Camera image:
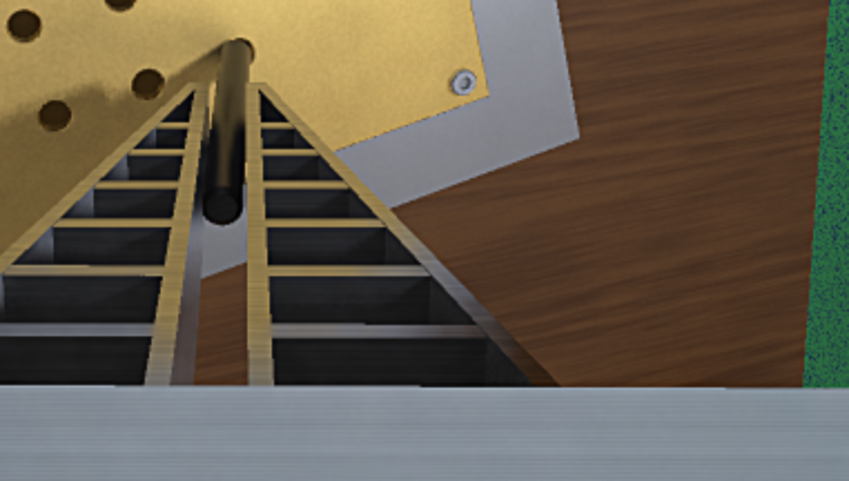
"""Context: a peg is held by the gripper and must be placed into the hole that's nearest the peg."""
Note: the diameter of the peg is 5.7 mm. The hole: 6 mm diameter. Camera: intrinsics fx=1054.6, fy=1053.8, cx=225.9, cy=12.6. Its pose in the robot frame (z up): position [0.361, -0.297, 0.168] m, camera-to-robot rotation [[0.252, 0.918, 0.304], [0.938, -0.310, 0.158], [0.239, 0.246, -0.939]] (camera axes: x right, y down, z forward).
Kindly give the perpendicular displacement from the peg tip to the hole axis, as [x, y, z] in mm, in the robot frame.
[0.8, 0.6, 0.0]
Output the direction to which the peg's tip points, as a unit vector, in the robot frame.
[0.05, 0.27, -0.96]
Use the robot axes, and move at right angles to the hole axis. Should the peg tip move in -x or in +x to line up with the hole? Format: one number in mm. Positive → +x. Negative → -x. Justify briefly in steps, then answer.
Move right ≈ 0.8 mm, along [0.26, 0.97, 0.00]
Move down in the image ≈ 0.6 mm, along [0.97, -0.26, 0.00]
x: 0.8 × 0.26 + 0.6 × 0.97 = 0.8 mm
Final answer: +0.8
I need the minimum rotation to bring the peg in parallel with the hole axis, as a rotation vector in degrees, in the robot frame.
[-16, 3, 0]
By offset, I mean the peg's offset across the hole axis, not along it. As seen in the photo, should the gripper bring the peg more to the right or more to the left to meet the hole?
It should bring it more to the right.
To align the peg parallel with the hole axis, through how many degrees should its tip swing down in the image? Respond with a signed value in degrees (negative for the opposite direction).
+1
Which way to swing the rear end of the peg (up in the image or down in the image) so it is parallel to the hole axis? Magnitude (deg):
1° up
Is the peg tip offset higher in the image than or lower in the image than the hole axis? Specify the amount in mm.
0.6 mm higher
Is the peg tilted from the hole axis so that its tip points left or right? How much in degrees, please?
16° right
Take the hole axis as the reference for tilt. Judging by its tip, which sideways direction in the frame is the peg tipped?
Right
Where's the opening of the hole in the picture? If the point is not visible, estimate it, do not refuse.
(238, 54)
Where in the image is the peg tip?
(235, 52)
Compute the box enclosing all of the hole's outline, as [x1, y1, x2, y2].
[223, 39, 254, 69]
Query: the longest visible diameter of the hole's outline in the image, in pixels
31
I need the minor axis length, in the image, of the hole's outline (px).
29
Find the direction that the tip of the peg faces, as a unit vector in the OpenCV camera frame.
[0.04, -0.28, 0.96]
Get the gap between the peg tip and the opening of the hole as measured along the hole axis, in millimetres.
0.7
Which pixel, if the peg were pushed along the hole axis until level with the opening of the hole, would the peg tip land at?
(234, 51)
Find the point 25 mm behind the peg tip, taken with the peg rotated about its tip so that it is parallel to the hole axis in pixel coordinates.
(273, 94)
